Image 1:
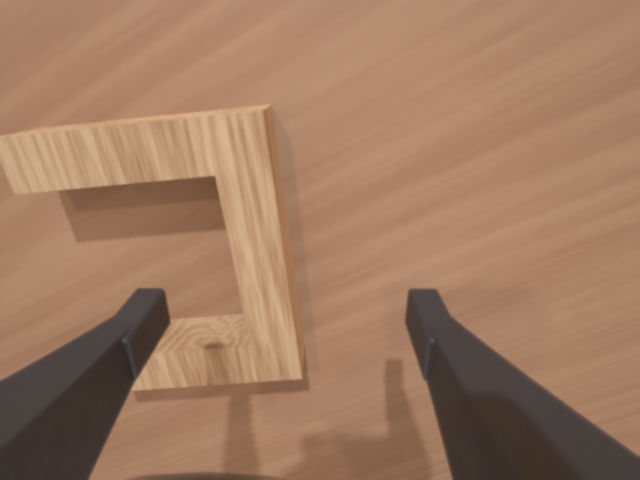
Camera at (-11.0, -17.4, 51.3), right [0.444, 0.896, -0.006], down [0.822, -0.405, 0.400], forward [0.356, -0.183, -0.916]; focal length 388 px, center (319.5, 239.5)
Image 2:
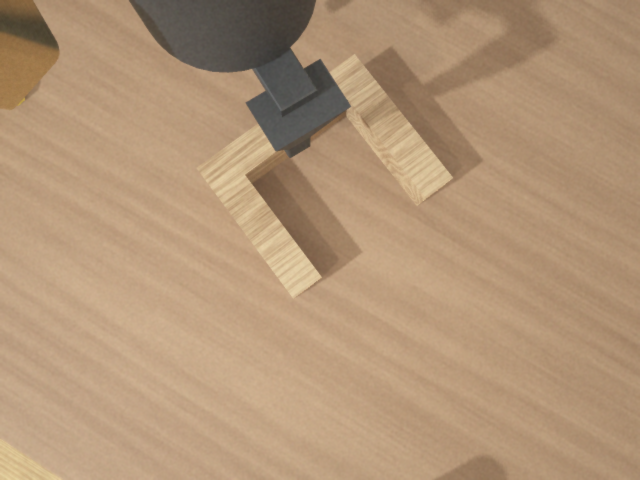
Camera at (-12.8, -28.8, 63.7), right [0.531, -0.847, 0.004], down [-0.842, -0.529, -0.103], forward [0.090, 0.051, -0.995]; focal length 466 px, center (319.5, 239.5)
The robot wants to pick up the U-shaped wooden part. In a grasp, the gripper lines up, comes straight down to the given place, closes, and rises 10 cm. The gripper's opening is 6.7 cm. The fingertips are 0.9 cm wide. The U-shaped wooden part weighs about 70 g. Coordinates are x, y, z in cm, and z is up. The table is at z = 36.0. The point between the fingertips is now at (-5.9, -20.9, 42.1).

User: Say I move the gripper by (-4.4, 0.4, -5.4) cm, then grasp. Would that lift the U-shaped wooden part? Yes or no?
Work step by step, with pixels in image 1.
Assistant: Open fingertips: (160, 130) and (342, 129)
Their height above the table: 0.7 cm
Way in: a finger hits the U-shaped wooden part at (114, 125).
Answer: No

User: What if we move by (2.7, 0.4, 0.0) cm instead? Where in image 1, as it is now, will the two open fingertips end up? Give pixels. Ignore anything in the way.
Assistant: (230, 369) and (449, 370)

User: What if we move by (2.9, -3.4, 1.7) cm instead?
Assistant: (109, 460) and (344, 461)
